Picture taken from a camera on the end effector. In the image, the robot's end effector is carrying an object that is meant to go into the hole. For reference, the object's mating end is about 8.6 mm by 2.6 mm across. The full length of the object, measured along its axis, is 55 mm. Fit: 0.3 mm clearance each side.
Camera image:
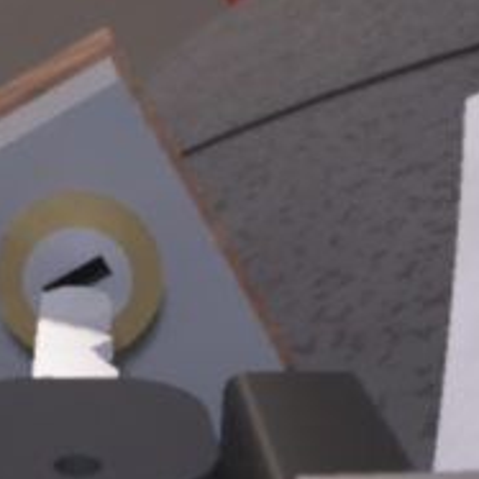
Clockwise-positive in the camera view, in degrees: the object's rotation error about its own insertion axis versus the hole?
31°
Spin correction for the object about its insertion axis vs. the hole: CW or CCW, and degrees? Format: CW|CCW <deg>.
CCW 31
